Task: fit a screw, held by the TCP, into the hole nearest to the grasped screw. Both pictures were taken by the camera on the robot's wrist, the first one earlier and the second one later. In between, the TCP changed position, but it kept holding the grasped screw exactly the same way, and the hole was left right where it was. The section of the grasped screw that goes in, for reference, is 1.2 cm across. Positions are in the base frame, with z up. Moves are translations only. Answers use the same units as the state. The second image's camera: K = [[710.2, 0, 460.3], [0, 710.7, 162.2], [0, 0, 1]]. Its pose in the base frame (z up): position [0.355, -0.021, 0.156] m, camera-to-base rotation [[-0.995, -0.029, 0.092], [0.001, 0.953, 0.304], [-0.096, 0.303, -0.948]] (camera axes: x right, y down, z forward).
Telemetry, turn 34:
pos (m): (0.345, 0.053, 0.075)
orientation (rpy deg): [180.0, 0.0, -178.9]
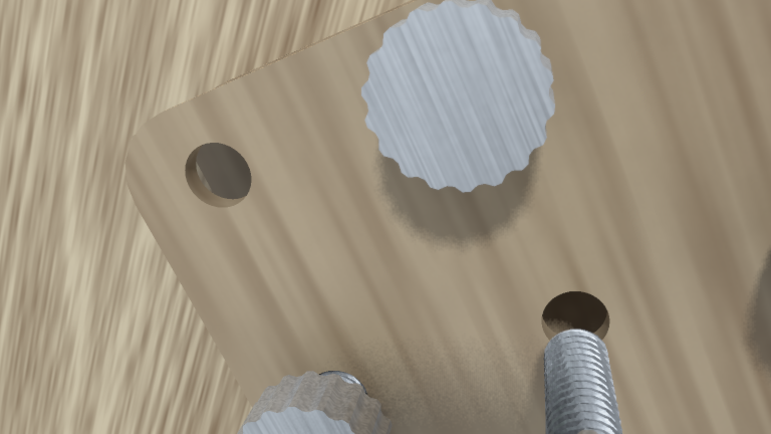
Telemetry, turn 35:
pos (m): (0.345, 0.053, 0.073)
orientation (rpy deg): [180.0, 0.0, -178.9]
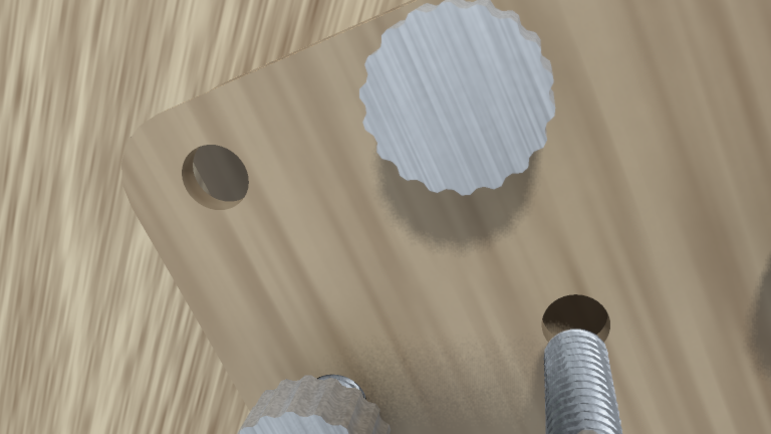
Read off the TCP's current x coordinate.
0.345

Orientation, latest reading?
[180.0, 0.0, -178.9]

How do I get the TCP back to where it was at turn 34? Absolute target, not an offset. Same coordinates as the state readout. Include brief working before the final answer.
Now at (0.345, 0.053, 0.073)
Move by (0.000, 0.000, 0.002)
x: 0.345 + 0.000 = 0.345
y: 0.053 + 0.000 = 0.053
z: 0.073 + 0.002 = 0.075
Answer: (0.345, 0.053, 0.075)

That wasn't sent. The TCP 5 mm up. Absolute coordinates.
(0.345, 0.053, 0.078)
